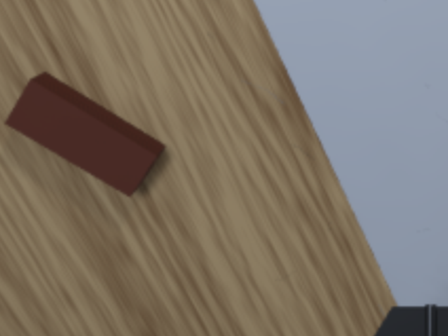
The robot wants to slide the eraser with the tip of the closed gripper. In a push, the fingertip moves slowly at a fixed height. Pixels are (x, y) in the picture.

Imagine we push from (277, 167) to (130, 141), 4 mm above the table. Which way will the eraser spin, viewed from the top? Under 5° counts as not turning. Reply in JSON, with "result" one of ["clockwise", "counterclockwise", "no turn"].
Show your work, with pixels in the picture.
In the picture, it goes mostly left.
The center of mass is at (87, 134).
The push's line passes through the center of mass.
Pushing left, through the center of mass, slides it with almost no turn.
Answer: {"result": "no turn"}
